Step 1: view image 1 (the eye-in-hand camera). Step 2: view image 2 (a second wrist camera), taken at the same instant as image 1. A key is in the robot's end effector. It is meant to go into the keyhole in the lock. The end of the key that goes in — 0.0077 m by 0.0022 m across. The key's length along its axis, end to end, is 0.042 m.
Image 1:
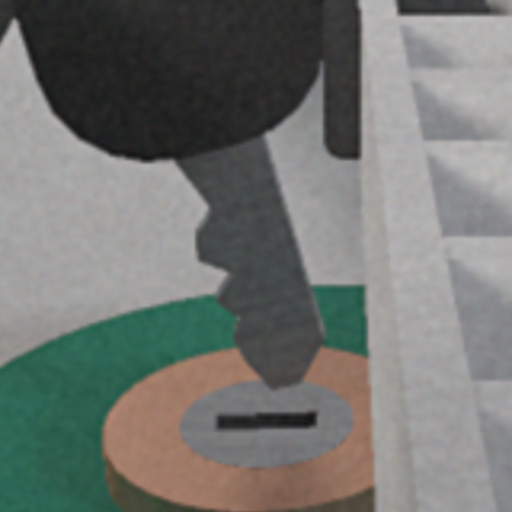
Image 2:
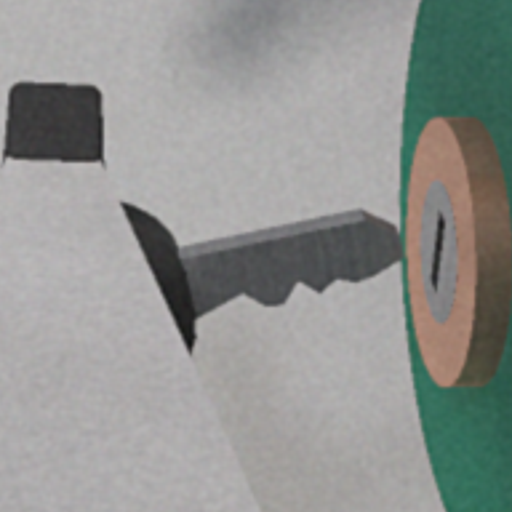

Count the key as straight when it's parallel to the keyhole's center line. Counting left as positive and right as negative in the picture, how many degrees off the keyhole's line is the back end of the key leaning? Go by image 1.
13°
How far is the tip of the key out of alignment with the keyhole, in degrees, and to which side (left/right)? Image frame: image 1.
13 degrees, right
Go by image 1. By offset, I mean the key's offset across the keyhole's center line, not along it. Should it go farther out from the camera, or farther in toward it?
Farther out from the camera, 1.1 mm.
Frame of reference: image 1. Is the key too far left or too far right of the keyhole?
right
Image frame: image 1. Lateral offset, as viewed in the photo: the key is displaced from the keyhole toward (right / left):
Right
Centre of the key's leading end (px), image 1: [286, 380]
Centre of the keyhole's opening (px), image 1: [266, 421]
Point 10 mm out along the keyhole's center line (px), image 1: [260, 305]
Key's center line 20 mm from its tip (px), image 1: [213, 145]
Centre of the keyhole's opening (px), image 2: [438, 251]
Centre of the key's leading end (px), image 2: [400, 241]
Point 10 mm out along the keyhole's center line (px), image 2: [333, 253]
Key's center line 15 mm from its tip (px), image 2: [243, 274]
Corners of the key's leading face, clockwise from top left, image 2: [396, 225], [401, 237], [404, 258], [399, 246]
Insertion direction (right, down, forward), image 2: [1.00, -0.01, 0.05]
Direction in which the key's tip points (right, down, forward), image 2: [0.98, -0.21, -0.06]
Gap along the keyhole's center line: 4.0 mm
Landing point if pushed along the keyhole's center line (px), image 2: [442, 241]
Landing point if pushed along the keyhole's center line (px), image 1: [289, 427]
